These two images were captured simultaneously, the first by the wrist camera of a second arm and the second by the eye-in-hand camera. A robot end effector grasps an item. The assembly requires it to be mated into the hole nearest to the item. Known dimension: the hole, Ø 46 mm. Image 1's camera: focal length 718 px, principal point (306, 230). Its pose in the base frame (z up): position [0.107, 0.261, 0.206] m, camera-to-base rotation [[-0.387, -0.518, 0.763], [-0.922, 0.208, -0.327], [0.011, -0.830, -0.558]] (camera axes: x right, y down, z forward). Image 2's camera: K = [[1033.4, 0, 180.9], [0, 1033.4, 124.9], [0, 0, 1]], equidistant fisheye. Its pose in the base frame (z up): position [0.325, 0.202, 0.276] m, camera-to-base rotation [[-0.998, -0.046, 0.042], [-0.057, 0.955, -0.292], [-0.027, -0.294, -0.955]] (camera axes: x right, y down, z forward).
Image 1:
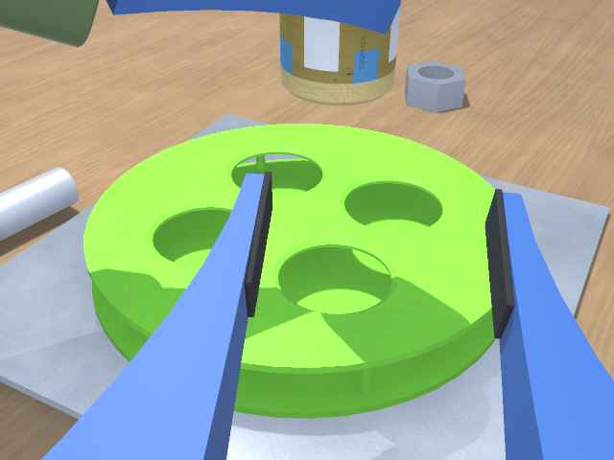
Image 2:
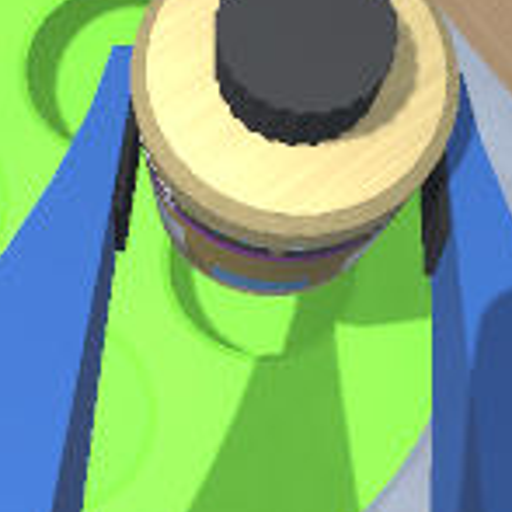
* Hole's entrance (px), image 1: (334, 274)
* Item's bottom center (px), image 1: (337, 85)
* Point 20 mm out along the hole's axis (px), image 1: (336, 233)
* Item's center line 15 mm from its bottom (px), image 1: (338, 42)
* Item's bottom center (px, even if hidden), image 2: (270, 182)
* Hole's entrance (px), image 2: (263, 259)
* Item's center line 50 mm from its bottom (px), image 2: (294, 82)
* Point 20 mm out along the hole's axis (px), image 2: (267, 244)
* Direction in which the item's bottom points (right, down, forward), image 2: [0.03, 0.29, 0.96]
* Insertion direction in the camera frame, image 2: [0.03, 0.29, 0.96]
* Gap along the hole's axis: 80.1 mm
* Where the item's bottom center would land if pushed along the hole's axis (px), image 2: (251, 262)
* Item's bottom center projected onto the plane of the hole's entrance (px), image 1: (330, 270)
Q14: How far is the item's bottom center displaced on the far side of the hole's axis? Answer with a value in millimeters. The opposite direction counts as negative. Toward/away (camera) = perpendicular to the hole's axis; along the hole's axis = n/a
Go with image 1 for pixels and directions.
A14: 2.1
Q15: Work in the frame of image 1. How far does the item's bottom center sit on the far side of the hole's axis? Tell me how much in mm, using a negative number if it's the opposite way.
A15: 2.1
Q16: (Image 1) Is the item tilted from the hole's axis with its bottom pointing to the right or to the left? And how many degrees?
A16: 0°
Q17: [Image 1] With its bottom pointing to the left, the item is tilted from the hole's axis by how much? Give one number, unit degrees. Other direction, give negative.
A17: 0
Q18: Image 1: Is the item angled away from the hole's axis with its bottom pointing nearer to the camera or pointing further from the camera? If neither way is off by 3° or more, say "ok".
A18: ok
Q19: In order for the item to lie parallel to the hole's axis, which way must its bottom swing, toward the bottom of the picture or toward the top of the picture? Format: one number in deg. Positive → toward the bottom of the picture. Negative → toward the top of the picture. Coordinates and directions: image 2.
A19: 0
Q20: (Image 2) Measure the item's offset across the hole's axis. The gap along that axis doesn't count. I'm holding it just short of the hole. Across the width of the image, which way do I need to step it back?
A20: To the right.
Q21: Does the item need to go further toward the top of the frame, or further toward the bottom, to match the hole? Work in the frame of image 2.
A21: Further toward the top
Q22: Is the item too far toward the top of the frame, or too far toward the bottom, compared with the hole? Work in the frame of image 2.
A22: Too far toward the bottom
